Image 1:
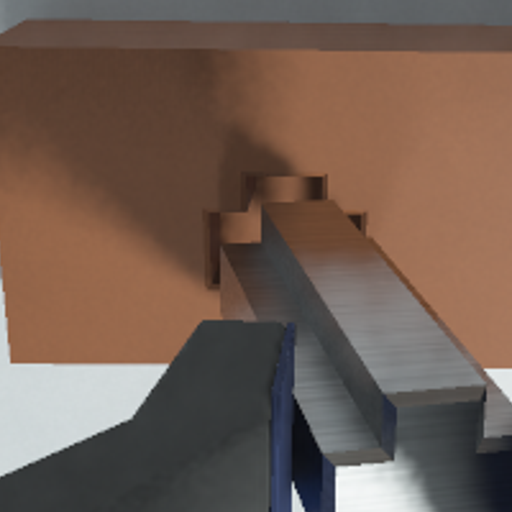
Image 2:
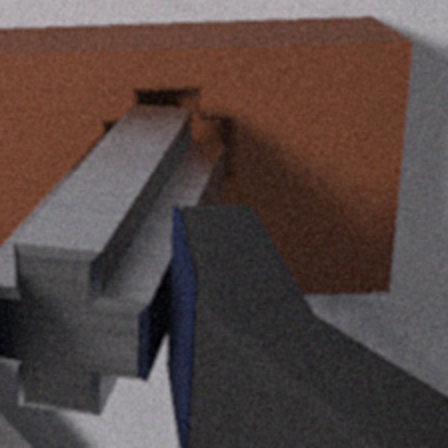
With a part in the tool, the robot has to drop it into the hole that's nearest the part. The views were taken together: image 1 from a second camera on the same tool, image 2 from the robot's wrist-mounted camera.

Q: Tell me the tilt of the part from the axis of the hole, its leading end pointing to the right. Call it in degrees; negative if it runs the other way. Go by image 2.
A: +15
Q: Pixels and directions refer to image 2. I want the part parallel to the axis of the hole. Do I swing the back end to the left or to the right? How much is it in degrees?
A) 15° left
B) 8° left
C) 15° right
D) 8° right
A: C
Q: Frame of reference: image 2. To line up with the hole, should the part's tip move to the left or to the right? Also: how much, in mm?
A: Right, 1.6 mm
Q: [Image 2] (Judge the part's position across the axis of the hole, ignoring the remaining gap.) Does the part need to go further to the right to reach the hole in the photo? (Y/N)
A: Y
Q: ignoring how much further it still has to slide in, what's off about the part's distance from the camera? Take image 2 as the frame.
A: it's too close
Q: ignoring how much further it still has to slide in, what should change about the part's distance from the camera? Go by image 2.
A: make it farther
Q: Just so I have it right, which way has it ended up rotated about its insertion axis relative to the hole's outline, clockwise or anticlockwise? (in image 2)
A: Clockwise
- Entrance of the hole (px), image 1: (285, 250)
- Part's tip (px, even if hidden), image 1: (294, 272)
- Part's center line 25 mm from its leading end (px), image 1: (343, 351)
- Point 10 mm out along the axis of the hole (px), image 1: (279, 277)
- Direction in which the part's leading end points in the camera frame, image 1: [-0.28, -0.34, 0.90]
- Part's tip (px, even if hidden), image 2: (162, 165)
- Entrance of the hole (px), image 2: (169, 151)
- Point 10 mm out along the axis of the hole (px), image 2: (175, 172)
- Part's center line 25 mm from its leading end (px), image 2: (124, 225)
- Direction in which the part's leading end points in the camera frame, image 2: [0.27, -0.36, 0.90]
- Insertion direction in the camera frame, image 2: [-0.01, -0.37, 0.93]
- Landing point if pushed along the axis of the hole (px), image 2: (158, 150)
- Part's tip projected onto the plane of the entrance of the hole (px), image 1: (298, 252)
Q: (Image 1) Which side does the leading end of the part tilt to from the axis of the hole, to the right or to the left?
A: Left
